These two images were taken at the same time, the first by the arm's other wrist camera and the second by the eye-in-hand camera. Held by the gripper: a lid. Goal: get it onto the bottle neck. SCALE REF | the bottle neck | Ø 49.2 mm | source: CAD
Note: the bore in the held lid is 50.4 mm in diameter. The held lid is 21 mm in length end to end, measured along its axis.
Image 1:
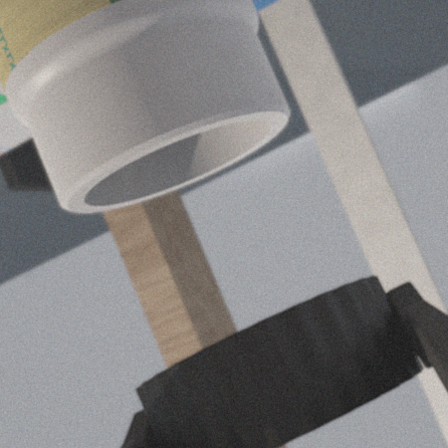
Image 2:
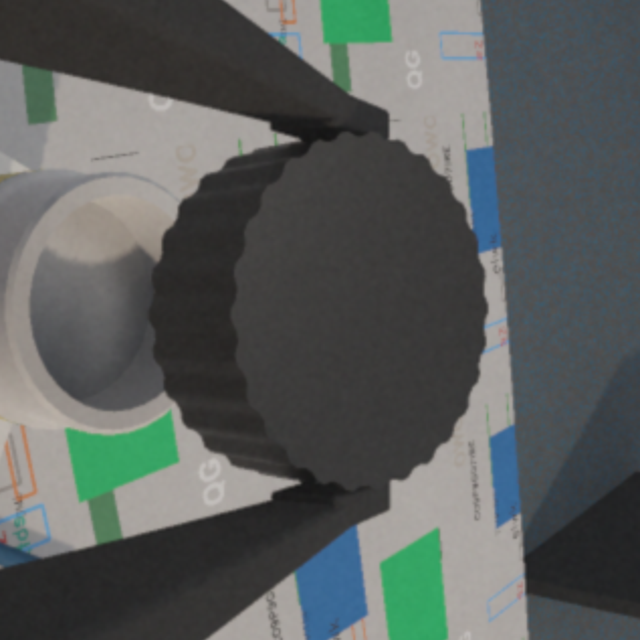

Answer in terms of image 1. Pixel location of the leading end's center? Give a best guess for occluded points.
(257, 333)

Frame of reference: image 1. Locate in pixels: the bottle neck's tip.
(179, 165)

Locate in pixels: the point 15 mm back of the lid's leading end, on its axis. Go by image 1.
(289, 401)

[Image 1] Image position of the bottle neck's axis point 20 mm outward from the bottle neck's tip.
(218, 256)

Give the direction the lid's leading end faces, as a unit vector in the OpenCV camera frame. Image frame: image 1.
[-0.42, -0.89, 0.17]

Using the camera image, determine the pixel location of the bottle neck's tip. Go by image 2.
(121, 303)

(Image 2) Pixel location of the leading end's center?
(287, 311)

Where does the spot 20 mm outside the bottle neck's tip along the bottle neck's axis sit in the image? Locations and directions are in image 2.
(188, 308)

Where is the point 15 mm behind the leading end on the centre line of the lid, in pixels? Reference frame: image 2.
(349, 311)

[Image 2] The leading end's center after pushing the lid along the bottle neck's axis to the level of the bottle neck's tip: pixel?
(151, 302)

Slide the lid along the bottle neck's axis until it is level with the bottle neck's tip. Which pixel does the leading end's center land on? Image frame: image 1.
(188, 168)

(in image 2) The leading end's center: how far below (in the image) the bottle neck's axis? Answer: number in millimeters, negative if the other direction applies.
-0.7

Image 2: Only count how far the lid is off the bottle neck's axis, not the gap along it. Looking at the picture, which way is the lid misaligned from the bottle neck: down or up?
Up

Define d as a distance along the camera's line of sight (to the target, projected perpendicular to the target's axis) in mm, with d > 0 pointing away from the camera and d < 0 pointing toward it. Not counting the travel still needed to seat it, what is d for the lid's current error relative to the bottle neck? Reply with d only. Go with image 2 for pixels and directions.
7.1

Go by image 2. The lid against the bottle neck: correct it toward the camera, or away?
toward the camera

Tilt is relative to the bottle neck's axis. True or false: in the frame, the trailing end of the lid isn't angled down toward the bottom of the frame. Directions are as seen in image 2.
True

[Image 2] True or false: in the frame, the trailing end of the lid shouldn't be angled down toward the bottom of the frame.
False

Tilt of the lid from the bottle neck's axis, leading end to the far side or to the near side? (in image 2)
Far side

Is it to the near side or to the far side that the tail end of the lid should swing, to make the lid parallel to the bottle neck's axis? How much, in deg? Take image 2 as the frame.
5.1° to the far side

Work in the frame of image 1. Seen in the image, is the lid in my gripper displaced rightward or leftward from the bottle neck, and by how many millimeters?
Rightward, 1.3 mm

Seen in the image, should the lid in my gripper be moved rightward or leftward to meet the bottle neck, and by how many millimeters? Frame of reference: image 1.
Leftward, 1.3 mm
